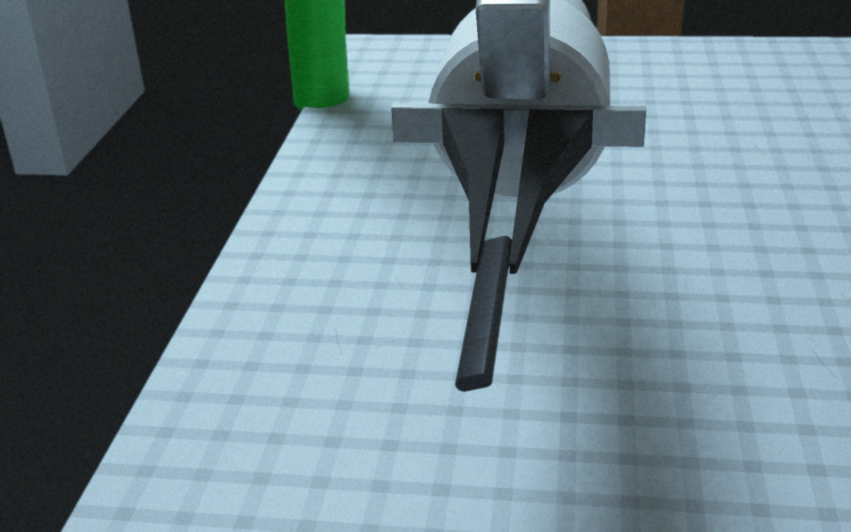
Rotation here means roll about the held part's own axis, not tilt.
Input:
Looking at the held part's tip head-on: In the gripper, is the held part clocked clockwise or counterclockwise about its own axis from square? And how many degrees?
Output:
counterclockwise, 17.7°

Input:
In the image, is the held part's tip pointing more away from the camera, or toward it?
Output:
toward

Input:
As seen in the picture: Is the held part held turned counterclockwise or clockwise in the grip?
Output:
counterclockwise

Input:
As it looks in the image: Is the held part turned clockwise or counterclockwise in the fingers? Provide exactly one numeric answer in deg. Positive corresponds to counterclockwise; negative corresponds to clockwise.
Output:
17.7
